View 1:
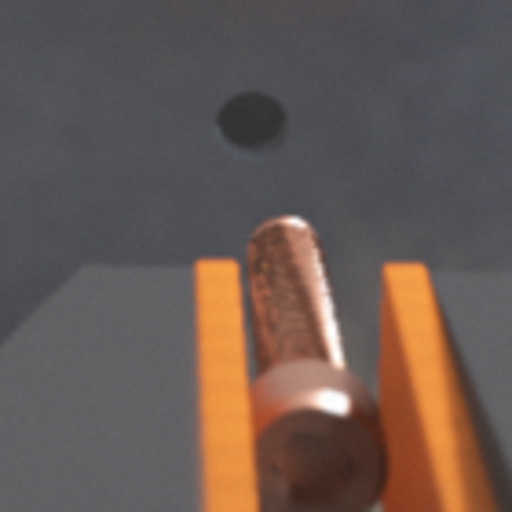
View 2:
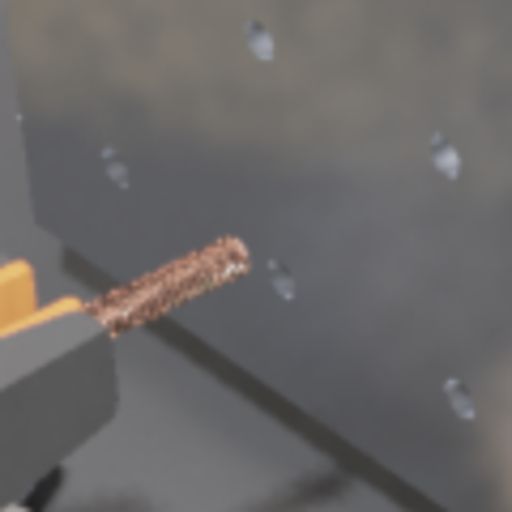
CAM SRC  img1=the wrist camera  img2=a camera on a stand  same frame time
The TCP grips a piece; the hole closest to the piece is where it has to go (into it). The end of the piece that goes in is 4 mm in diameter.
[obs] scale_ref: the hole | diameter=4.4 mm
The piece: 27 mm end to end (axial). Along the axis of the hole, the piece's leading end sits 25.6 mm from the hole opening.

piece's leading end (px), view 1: (284, 253)
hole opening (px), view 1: (252, 126)
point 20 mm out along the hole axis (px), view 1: (264, 232)
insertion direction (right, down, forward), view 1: [0.00, -0.15, 0.99]
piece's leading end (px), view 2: (237, 254)
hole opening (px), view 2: (444, 156)
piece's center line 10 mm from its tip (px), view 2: (150, 296)
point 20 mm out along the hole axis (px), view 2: (280, 234)
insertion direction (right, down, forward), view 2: [0.70, -0.40, 0.59]
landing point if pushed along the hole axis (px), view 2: (449, 153)
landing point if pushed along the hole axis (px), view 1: (265, 115)
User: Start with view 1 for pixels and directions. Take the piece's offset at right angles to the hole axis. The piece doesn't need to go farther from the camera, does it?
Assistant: Yes, it does.
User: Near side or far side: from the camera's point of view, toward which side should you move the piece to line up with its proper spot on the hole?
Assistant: Far side
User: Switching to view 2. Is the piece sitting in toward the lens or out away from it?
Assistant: in
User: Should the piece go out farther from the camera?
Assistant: Yes
